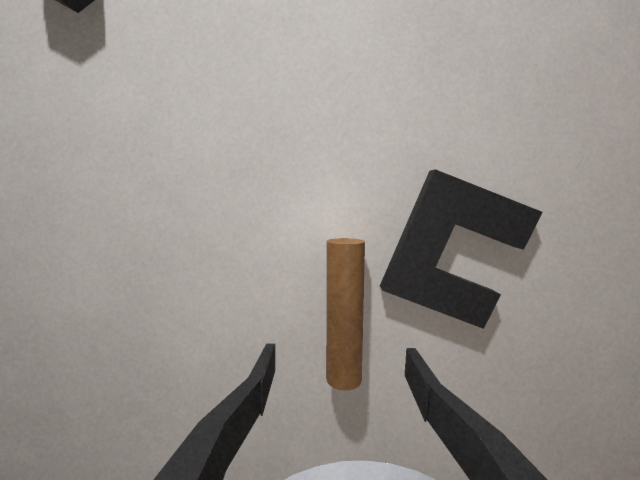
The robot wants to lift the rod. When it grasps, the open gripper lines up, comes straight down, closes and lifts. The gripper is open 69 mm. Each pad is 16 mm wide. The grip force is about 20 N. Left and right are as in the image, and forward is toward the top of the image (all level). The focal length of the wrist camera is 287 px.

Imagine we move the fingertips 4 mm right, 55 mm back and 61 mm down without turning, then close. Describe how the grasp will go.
It's held firmly, and lifts cleanly.
